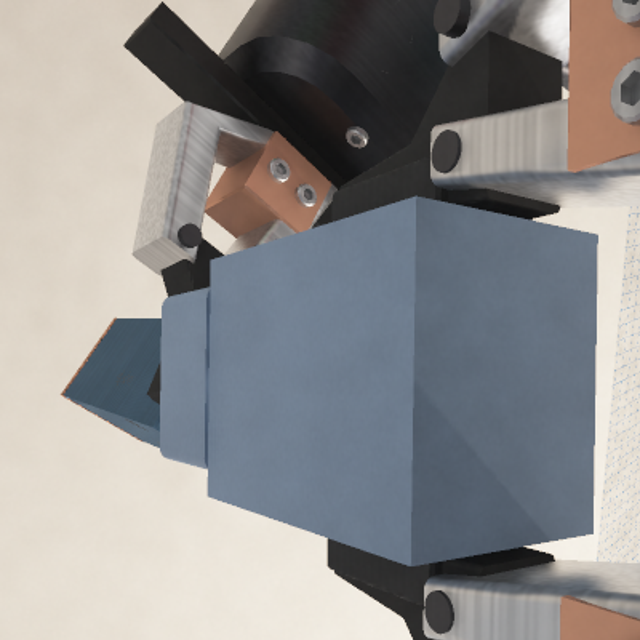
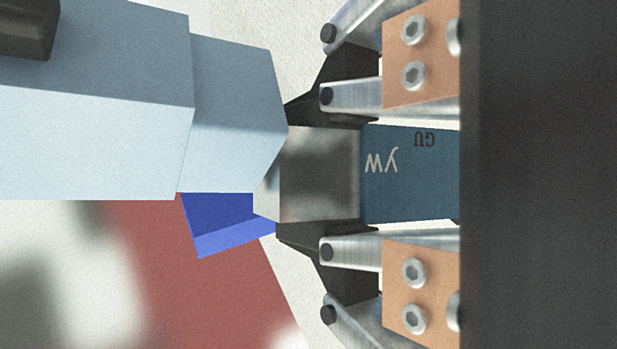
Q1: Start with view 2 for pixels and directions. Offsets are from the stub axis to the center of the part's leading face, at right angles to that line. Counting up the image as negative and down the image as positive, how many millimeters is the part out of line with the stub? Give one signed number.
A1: -14 mm

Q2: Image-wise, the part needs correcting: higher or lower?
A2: Lower

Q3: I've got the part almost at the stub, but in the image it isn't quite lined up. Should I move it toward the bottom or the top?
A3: bottom

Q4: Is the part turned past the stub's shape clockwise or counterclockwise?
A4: counterclockwise

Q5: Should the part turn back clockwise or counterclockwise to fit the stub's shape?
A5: clockwise

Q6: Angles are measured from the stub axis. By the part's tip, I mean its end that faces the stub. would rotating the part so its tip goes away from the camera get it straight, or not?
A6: no

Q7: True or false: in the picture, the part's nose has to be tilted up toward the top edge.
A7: True
